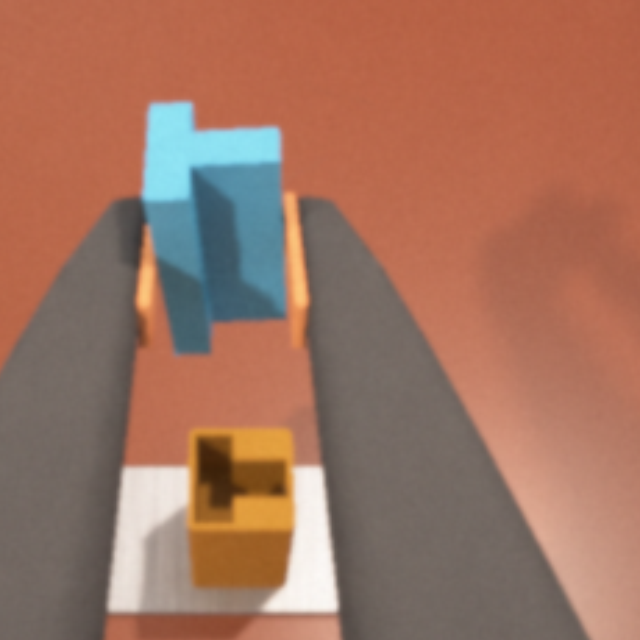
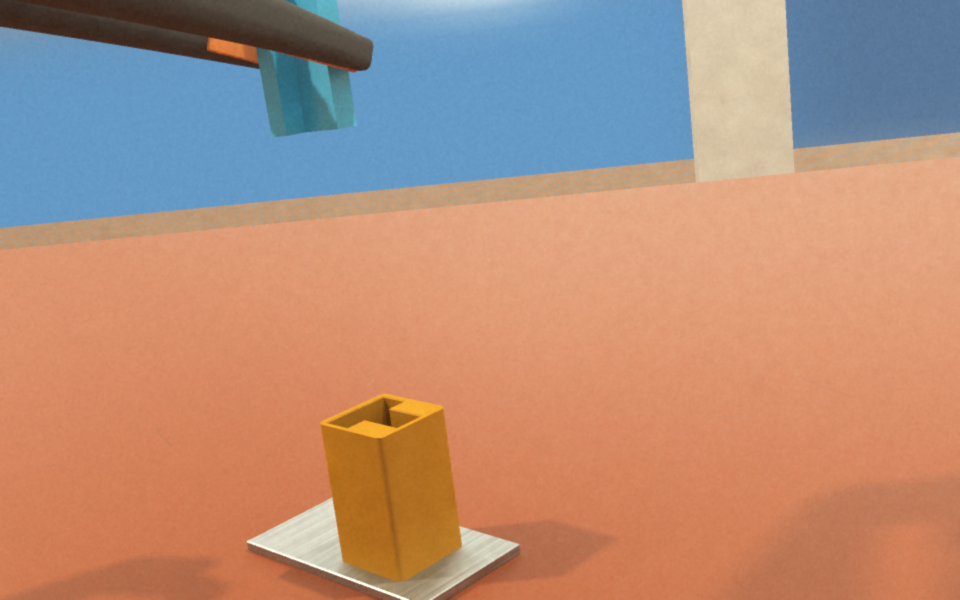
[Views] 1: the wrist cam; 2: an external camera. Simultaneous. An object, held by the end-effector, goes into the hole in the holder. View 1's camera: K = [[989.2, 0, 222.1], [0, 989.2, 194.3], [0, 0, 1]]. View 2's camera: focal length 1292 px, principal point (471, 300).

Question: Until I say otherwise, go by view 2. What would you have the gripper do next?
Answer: Tilt the object's tail end 5 degrees toward the camera, pivoting on its tip. Move the object 3.8 mm right. Then push it straight in.
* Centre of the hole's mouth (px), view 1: (241, 477)
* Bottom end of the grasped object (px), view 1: (231, 306)
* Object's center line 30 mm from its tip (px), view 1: (217, 187)
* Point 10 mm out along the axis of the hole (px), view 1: (241, 459)
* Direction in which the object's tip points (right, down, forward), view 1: [0.07, 0.66, 0.75]
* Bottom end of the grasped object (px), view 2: (323, 129)
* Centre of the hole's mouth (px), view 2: (381, 415)
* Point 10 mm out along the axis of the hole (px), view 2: (376, 379)
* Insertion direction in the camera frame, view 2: [0.12, 0.96, 0.27]
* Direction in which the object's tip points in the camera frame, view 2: [0.15, 0.97, 0.19]
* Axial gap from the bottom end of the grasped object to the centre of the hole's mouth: 77.1 mm
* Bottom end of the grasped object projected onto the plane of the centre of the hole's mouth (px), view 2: (367, 416)
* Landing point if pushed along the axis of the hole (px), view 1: (229, 488)
